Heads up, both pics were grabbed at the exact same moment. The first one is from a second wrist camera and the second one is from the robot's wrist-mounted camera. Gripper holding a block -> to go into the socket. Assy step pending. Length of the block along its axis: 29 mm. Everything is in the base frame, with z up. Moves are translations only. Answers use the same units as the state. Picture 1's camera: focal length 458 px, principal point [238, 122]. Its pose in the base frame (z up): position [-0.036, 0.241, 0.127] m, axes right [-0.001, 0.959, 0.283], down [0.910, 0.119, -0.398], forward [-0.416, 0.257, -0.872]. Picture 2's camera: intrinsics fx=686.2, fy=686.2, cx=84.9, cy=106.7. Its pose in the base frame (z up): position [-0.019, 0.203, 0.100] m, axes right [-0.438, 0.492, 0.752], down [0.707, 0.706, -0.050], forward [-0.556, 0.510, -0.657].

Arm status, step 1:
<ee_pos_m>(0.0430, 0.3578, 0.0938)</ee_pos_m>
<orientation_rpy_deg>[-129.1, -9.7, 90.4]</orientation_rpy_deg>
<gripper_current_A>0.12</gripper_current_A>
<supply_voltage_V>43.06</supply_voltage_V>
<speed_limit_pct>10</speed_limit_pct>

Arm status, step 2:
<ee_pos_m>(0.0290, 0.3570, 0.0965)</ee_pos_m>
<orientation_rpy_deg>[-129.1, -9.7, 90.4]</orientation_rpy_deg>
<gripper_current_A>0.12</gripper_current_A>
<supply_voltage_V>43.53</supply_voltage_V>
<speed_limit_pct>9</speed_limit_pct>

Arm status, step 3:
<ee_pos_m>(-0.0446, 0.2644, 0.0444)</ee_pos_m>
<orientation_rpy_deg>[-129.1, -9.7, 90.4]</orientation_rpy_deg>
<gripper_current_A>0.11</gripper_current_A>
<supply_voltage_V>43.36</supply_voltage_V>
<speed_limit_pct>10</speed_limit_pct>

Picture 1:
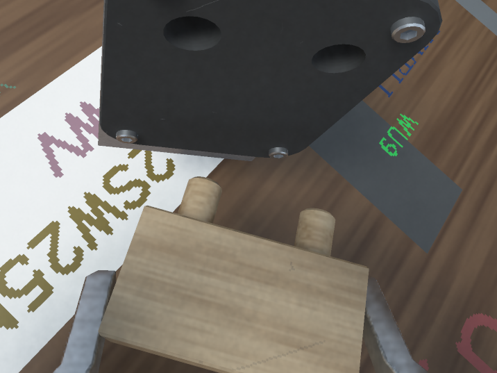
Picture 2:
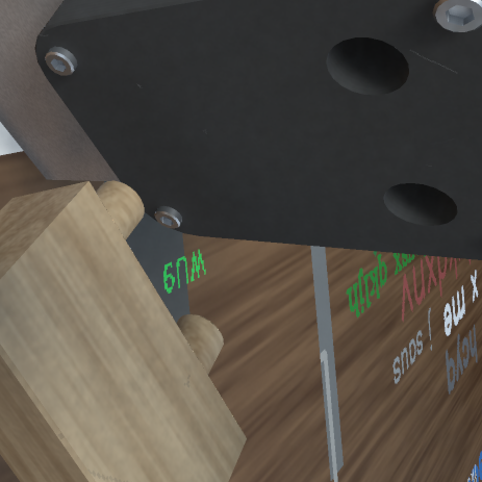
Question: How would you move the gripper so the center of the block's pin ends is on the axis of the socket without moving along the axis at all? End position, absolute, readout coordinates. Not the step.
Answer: (-0.0446, 0.2558, 0.0729)
